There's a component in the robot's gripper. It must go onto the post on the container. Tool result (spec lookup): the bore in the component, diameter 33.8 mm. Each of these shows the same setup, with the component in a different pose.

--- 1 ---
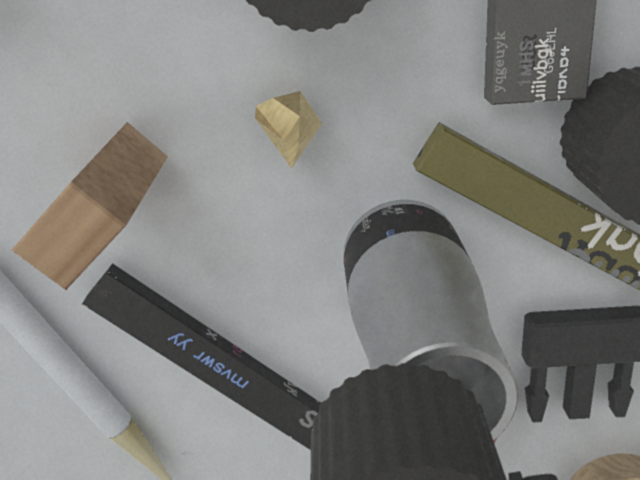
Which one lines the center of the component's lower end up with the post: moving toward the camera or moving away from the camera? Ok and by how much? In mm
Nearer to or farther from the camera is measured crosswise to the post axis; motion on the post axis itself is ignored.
toward, 2.2 mm

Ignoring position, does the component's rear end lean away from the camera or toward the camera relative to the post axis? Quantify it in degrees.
0.0°

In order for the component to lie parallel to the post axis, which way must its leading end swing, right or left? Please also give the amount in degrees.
left, 1.5°

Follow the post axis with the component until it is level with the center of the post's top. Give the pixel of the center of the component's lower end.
(396, 424)

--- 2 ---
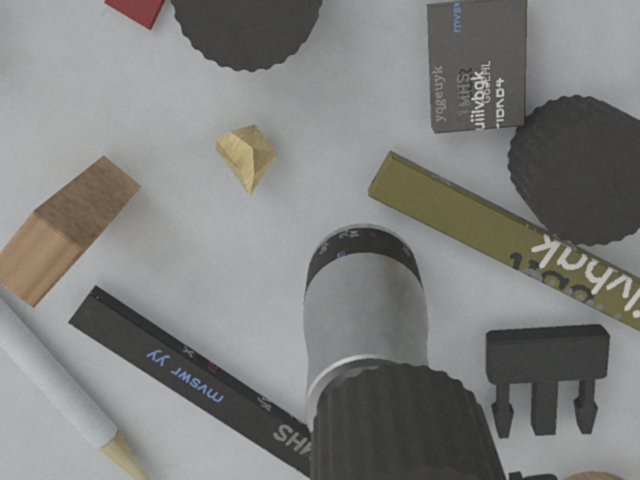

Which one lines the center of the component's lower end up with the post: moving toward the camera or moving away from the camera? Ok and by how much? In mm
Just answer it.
away, 2.7 mm

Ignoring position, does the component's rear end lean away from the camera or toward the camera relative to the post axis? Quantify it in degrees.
away, 2.7°

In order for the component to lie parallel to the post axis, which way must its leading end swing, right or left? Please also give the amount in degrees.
right, 1.7°

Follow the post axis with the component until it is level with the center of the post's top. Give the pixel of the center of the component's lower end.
(394, 402)

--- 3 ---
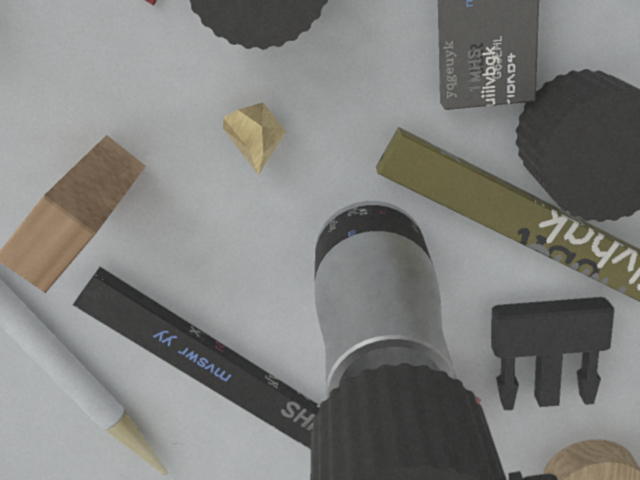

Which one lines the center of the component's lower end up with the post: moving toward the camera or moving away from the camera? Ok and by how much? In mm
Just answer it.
0.0 mm

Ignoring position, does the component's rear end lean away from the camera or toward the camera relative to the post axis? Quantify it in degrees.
0.0°

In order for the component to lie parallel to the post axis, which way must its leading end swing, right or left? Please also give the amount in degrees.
0.0°

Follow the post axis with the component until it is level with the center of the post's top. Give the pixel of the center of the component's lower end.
(391, 392)

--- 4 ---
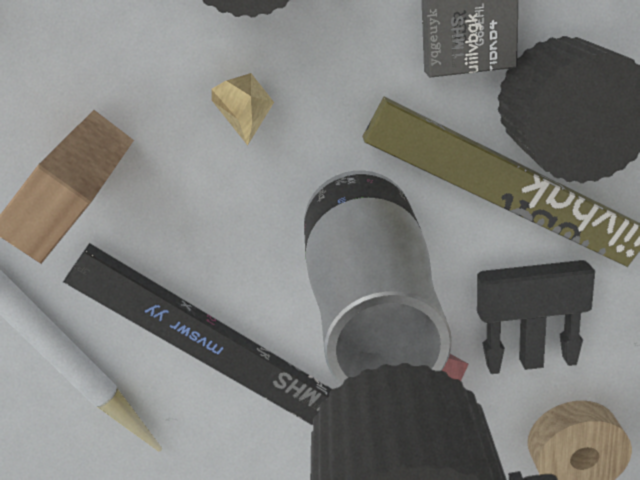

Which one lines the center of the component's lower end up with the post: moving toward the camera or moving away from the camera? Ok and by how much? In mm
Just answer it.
toward, 6.5 mm

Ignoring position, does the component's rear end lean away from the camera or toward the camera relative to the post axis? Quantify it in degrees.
toward, 1.2°

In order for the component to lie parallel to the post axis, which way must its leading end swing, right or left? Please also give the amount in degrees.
left, 2.4°

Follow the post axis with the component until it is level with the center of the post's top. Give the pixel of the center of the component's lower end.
(384, 371)

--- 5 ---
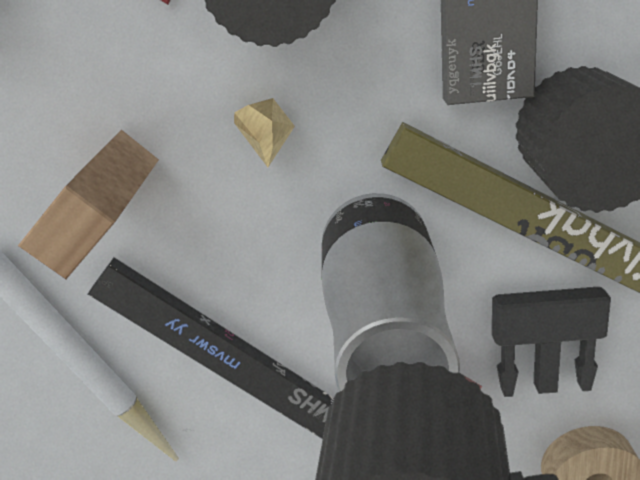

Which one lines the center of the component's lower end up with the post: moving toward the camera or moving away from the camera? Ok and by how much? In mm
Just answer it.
away, 1.7 mm

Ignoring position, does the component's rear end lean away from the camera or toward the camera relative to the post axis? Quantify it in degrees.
away, 1.9°

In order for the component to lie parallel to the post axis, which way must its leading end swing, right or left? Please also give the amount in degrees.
left, 8.4°

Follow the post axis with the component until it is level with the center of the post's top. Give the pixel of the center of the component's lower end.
(401, 366)

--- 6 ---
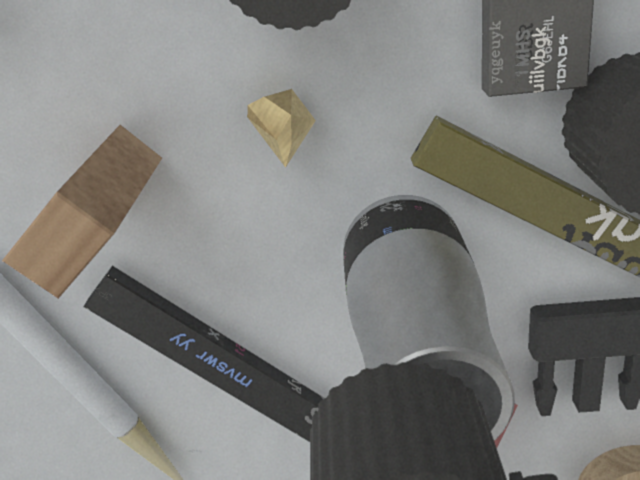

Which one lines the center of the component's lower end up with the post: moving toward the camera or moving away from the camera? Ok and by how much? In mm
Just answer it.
toward, 2.7 mm

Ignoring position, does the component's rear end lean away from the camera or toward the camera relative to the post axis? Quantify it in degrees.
away, 1.9°

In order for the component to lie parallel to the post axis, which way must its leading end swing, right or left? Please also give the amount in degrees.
right, 0.1°

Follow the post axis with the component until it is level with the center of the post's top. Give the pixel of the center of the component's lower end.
(396, 426)

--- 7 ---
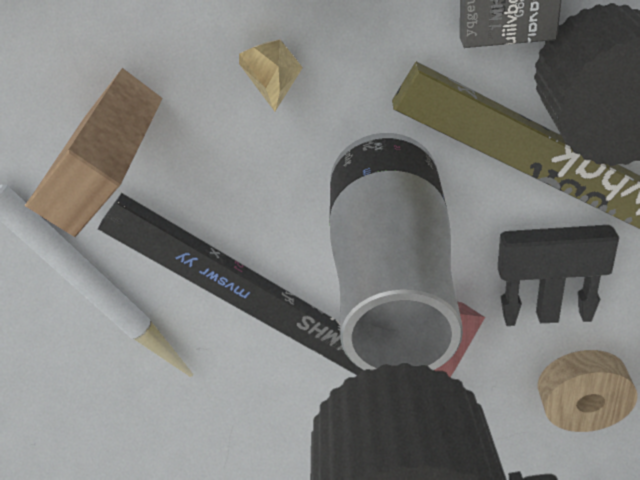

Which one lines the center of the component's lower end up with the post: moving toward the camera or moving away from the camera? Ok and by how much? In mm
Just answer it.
away, 2.3 mm

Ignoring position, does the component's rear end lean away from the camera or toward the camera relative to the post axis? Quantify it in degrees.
toward, 11.4°

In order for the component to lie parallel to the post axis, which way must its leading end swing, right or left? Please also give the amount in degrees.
right, 2.6°

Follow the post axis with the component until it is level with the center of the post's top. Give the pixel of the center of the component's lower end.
(389, 332)

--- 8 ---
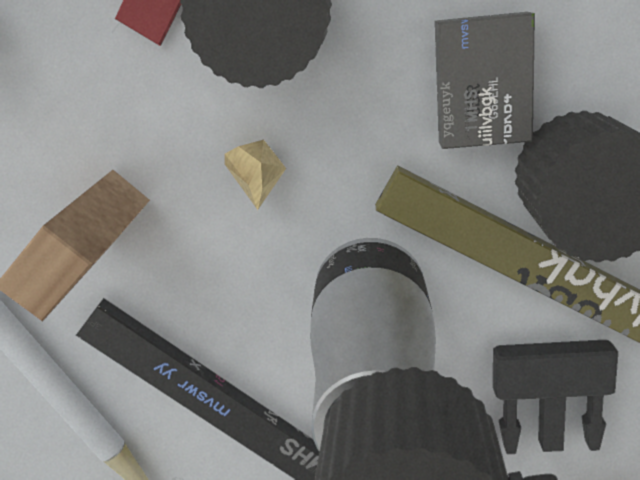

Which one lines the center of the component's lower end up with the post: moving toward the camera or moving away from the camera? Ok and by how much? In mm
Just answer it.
away, 3.3 mm

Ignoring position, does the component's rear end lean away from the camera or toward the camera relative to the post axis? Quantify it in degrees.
toward, 4.5°

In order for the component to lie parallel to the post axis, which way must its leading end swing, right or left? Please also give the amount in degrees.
left, 2.6°

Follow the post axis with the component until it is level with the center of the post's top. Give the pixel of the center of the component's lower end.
(405, 416)
